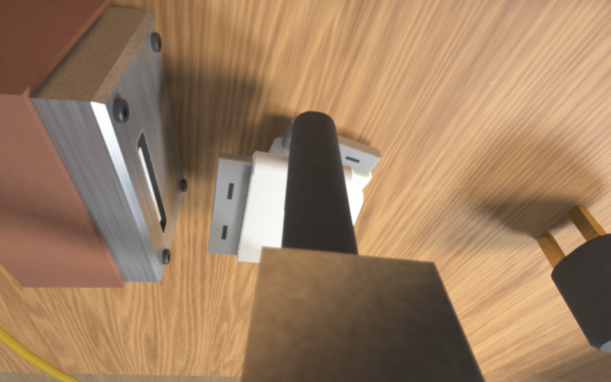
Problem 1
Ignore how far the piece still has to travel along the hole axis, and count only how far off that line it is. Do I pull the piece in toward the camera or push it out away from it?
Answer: Pull it in toward the camera, 8.2 mm.

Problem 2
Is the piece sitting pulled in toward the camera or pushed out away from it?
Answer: Pushed out away from the camera, 8.2 mm.

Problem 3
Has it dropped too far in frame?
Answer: Yes

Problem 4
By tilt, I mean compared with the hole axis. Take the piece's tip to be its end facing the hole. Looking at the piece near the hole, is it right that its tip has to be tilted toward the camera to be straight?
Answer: No

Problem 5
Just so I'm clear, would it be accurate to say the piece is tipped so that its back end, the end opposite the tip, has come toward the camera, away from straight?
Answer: No

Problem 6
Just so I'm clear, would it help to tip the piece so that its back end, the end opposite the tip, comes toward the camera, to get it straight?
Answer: Yes

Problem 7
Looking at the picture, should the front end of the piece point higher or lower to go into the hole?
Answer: lower
